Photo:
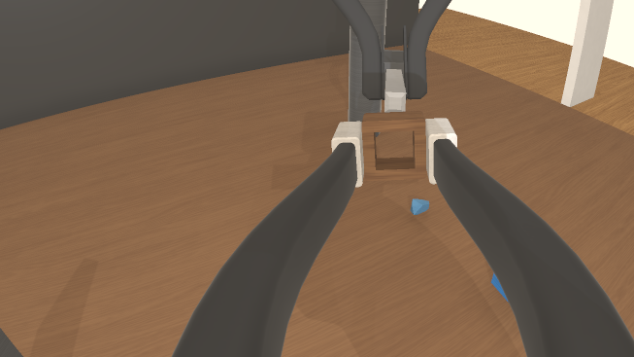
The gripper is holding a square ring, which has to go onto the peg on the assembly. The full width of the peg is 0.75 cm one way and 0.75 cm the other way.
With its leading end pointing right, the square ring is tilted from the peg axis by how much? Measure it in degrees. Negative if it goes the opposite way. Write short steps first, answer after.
Leading end at [394, 140]
10 mm back along its center line: [394, 149]
If it were straight, that would be at [394, 149]
The difference has a component of 0.0 px right
At about 2.97 px/mm, that's 0.0 / 2.97 = 0.0 mm
Its back end leans asin(0.0 / 10) = 0° that way
So: 0
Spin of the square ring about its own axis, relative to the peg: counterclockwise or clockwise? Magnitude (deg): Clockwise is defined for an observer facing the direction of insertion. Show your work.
Across its leading end, its midline runs from [365, 141] to [423, 139]
Matched to the peg, that would run from [365, 139] to [423, 141]
So it's rolled about 5° counterclockwise
So: 5 degrees counterclockwise
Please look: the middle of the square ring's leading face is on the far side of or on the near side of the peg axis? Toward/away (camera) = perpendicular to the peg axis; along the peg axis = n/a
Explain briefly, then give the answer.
Leading end at [394, 140], peg at [395, 103]
Gap along the axis ≈ 0.2 mm
Pushed straight on, it lands at [394, 140]
Its miss has a component of 36.4 px to the far side
Scale that way ≈ 2.72 px/mm
Offset = 36.4 / 2.72 = 13.4 mm
So: Far side
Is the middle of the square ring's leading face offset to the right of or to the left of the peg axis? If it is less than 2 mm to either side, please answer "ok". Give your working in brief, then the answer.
Leading end at [394, 140], peg at [395, 103]
Gap along the axis ≈ 0.2 mm
Pushed straight on, it lands at [394, 140]
Its miss has a component of 2.7 px left
Scale that way ≈ 2.81 px/mm
Offset = 2.7 / 2.81 = 1.0 mm
So: ok
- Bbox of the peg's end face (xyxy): [388, 97, 401, 109]
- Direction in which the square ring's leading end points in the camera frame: [-0.02, -0.26, 0.97]
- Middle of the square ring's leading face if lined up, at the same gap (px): [395, 103]
